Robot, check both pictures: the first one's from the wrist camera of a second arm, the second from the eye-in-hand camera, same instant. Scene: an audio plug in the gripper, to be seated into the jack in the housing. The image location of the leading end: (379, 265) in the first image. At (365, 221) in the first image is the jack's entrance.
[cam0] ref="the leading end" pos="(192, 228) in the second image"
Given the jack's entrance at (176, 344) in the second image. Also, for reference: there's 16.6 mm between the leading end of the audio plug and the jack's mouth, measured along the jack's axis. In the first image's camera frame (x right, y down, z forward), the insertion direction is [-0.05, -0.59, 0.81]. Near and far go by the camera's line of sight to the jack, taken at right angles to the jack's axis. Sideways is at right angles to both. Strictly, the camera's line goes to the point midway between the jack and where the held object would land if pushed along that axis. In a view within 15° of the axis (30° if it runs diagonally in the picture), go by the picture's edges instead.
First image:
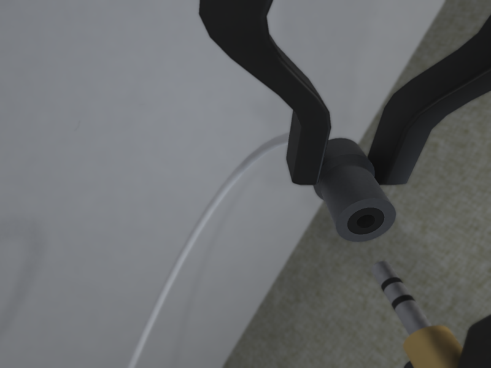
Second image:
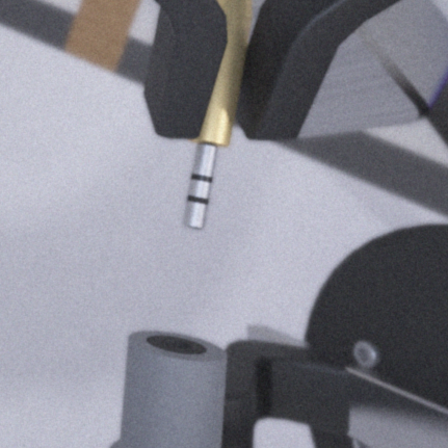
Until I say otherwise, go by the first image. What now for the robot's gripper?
Swing the audio plug's rear end 5° left and 2° away from the camera, pivoting on its leading end. Move the audio plug 1.6 mm right and 6.6 mm away from the camera. Then slide it straight in.
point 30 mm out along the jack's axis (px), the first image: (436, 355)
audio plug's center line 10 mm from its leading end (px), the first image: (410, 314)
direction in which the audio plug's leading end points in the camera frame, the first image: [-0.10, -0.52, 0.85]
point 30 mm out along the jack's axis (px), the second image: (191, 140)
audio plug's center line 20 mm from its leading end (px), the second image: (214, 107)
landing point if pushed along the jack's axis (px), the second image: (184, 334)
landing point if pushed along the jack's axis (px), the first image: (349, 206)
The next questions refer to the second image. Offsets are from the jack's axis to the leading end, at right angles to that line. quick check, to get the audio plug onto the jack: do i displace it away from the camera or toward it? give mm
toward the camera, 6.7 mm
